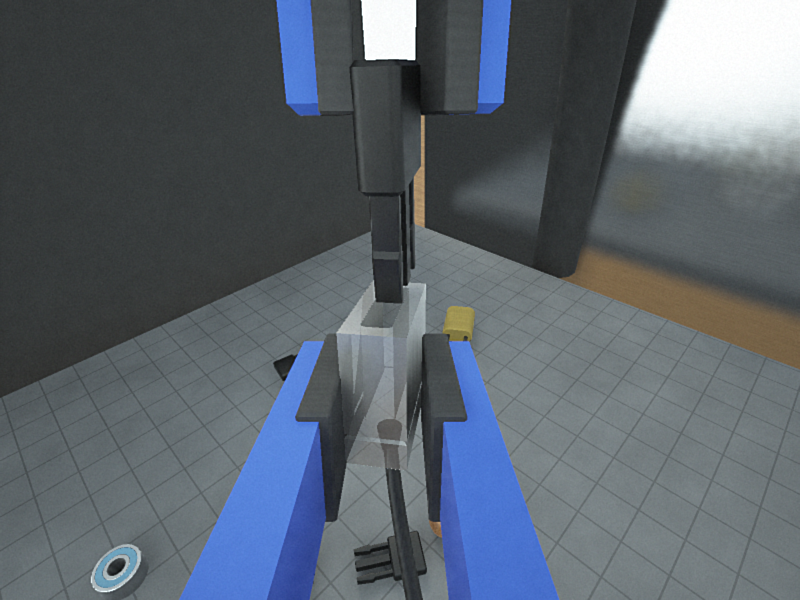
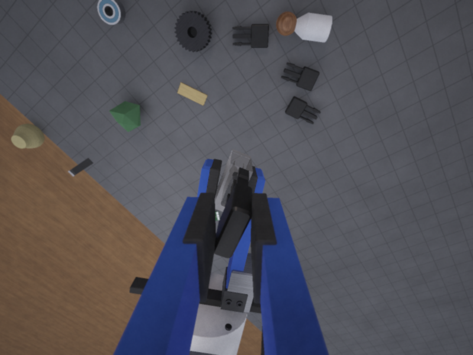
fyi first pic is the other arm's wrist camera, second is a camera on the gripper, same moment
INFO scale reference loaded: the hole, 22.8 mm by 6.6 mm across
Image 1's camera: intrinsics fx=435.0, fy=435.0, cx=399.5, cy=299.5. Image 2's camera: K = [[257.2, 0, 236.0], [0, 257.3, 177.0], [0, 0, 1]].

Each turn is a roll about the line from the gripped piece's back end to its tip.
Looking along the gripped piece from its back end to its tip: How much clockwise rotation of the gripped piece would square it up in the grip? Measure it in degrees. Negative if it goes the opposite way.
-21
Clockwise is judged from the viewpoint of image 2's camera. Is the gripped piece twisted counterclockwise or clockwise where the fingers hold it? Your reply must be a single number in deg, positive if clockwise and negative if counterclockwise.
21
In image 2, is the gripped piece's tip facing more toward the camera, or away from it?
away
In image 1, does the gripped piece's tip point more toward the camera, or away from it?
away
